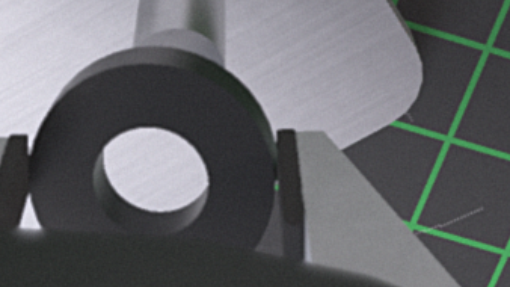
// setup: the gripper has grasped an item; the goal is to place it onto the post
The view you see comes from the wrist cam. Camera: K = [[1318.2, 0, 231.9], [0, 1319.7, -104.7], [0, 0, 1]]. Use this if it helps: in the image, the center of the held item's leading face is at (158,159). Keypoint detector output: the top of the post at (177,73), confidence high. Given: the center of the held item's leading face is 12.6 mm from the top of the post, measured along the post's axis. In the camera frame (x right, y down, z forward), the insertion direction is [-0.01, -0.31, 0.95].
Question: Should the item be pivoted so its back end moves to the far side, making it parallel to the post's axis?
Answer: yes

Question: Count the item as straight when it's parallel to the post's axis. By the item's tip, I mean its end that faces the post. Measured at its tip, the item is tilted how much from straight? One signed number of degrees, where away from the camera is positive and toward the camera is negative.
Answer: +6°

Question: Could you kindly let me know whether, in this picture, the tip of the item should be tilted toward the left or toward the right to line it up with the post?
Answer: The tip should be tilted toward the left.

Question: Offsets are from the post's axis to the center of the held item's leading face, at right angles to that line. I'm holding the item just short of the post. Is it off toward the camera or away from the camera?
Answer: It's off away from the camera.

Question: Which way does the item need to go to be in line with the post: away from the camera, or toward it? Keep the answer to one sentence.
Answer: It needs to go toward the camera.
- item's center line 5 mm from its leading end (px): (151,180)
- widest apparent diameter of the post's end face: 97 px
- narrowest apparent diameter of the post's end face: 88 px
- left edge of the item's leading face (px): (40,146)
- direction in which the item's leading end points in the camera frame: [0.08, -0.20, 0.98]
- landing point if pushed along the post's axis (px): (163,100)
